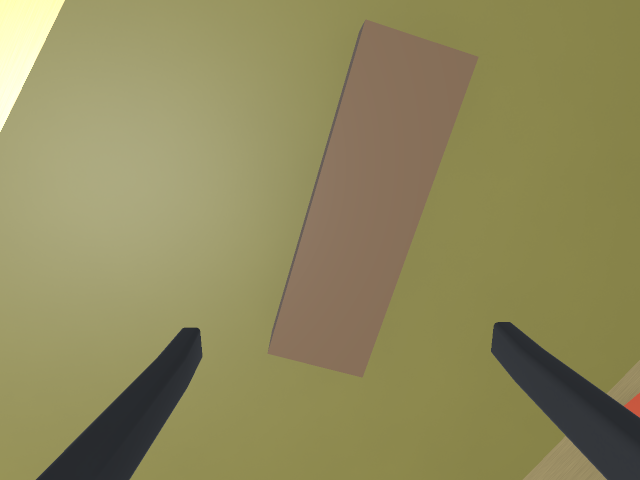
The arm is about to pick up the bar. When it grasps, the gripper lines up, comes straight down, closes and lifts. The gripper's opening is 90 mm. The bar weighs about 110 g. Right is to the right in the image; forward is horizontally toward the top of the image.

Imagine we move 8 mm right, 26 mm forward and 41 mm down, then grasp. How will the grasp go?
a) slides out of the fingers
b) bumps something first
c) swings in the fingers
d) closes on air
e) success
d

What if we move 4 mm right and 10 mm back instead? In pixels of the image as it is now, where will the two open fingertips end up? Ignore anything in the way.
(215, 371) and (501, 366)

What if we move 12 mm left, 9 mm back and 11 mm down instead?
(175, 353) and (441, 348)

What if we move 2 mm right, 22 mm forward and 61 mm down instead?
(238, 228) and (446, 225)

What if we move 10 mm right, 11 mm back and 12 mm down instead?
(241, 354) and (503, 350)
